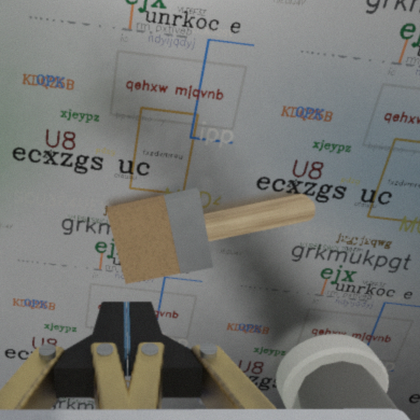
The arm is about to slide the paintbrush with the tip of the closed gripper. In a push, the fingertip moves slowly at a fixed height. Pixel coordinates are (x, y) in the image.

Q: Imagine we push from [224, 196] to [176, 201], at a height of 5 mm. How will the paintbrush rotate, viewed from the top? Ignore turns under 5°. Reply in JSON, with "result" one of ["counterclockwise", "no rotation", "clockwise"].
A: {"result": "counterclockwise"}
